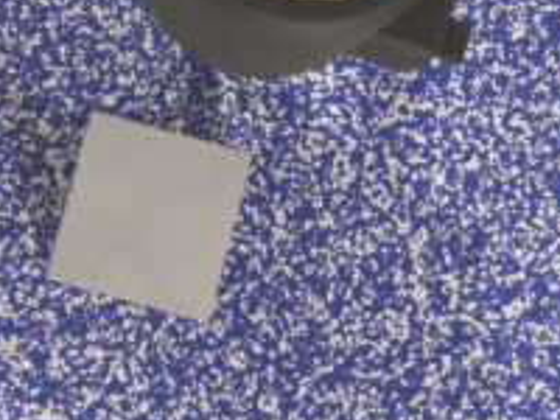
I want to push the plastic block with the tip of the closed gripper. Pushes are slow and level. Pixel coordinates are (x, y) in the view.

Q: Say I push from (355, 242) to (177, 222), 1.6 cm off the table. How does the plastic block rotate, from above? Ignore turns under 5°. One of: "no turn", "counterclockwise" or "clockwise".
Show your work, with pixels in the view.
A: In the view, it goes mostly left.
The center of mass is at (144, 218).
The push's line passes through the center of mass.
Pushing left, through the center of mass, slides it with almost no turn.
Answer: no turn
